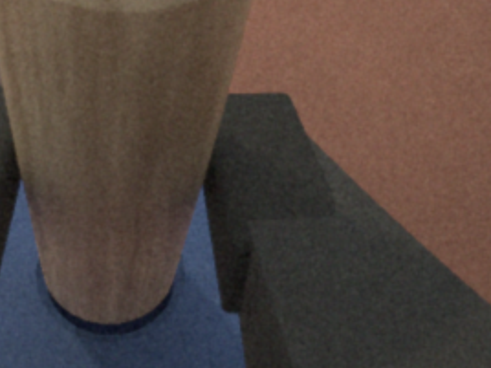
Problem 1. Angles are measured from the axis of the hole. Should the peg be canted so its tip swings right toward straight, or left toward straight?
Right
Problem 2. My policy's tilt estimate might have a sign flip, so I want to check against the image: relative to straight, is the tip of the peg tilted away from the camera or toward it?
The tip is tilted away from the camera.
